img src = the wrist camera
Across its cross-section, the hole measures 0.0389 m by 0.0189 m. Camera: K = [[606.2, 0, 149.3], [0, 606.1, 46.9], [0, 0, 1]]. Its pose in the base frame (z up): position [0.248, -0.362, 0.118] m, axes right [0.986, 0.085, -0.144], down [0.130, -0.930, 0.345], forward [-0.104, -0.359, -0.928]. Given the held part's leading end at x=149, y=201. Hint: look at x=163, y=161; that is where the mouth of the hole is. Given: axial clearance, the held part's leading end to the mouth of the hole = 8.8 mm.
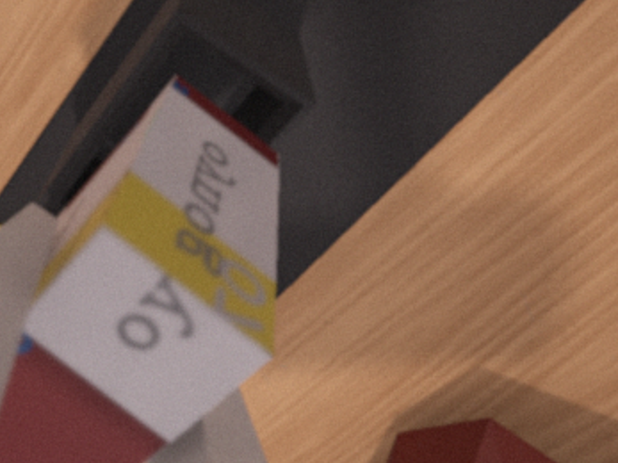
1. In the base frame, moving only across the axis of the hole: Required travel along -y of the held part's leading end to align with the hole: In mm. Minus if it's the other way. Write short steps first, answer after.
Move right ≈ 0.7 mm, along [0.99, -0.11, 0.00]
Move to the far side ≈ -1.8 mm, along [-0.11, -0.99, 0.00]
y: 0.7 × -0.11 + -1.8 × -0.99 = 1.7 mm
Final answer: -1.7
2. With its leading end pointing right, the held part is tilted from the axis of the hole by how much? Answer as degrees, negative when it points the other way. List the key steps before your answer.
Leading end at x=149, y=201
30 mm back along its center line: x=88, y=355
If it were straight, that would be at x=107, y=367
The difference has a component of 21.8 px left
At about 9.58 px/mm, that's 21.8 / 9.58 = 2.3 mm
Its back end leans asin(2.3 / 30) = 4° that way, so its leading end points right
Final answer: 4
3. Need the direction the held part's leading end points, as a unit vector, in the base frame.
[0.07, -0.04, -1.00]
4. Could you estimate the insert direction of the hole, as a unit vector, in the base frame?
[0.00, 0.00, -1.00]
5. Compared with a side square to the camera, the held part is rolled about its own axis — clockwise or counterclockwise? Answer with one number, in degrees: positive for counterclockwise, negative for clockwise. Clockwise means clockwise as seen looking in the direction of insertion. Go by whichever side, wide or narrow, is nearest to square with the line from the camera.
-18
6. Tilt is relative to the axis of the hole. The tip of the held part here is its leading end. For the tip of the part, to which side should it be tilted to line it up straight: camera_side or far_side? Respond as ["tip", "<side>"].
["tip", "camera_side"]
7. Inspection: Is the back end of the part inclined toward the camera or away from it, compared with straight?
The back end is inclined 2° toward the camera.
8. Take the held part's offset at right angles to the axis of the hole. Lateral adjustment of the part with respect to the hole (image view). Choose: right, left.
Right
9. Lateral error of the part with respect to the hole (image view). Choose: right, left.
Left
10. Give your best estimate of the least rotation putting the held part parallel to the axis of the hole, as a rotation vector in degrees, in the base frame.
[2, 4, 0]
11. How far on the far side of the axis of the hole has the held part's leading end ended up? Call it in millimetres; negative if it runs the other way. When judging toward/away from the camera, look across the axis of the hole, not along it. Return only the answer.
1.8
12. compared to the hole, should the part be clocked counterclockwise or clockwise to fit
counterclockwise
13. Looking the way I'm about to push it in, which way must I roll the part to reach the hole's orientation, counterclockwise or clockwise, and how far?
Counterclockwise, 2°.
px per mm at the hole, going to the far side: 5.3
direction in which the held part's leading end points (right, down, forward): [0.21, -0.30, 0.93]
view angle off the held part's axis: 34°
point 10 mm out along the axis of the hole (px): x=154, y=197
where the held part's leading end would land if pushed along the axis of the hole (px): x=156, y=170
